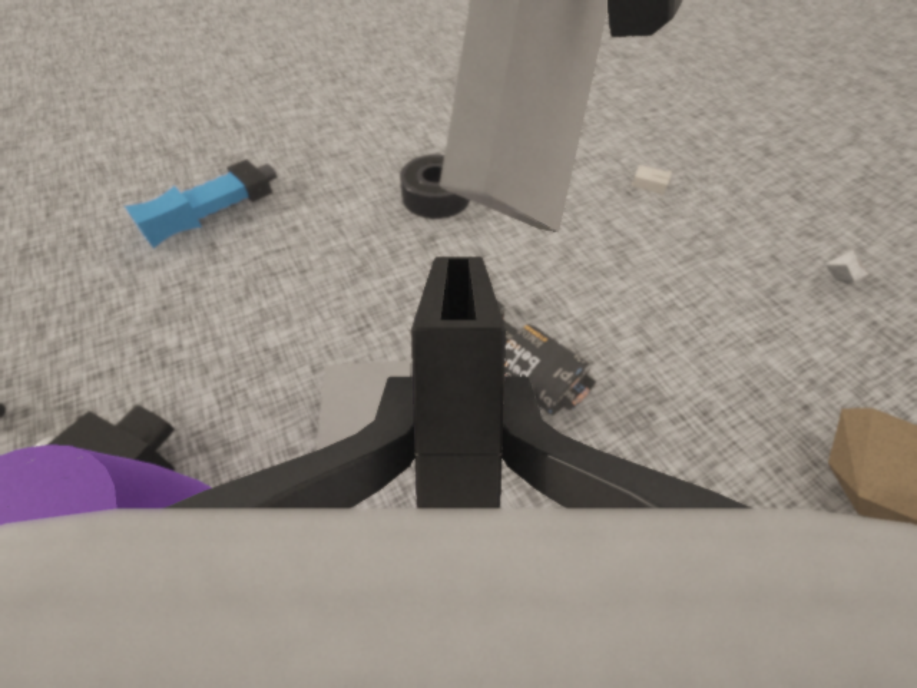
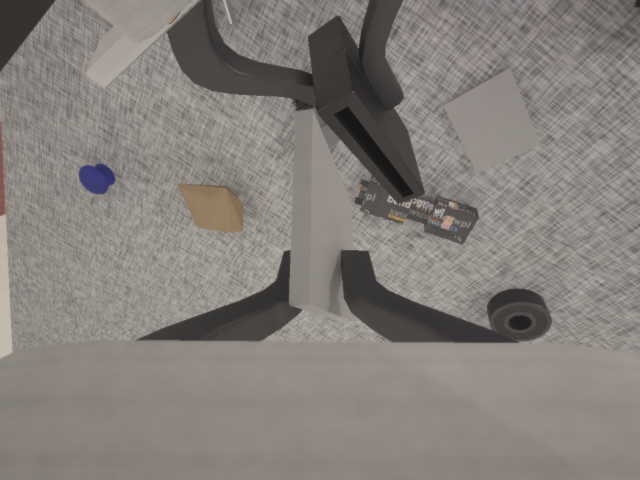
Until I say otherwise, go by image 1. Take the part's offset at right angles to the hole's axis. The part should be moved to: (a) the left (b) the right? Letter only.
a

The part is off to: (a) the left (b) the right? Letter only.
b

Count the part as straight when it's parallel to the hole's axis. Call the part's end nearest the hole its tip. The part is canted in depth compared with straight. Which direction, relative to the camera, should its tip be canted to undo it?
Away from the camera

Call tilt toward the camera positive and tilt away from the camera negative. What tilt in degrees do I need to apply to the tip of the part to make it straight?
-6°

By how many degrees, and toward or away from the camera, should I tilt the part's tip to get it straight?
6 degrees, away from the camera.

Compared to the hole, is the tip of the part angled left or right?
Left.

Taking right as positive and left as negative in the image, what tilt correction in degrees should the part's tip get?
10°

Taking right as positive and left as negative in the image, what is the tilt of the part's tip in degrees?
-10°

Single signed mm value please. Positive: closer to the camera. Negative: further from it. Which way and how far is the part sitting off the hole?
21.3

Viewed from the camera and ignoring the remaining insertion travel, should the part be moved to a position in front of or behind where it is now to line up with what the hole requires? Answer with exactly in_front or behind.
behind
